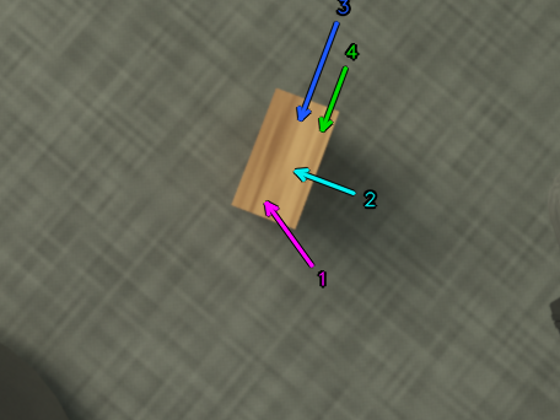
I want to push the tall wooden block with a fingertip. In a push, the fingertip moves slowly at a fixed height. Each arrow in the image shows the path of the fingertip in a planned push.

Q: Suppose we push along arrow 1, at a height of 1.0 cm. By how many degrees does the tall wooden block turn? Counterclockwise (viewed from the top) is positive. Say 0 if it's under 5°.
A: -22
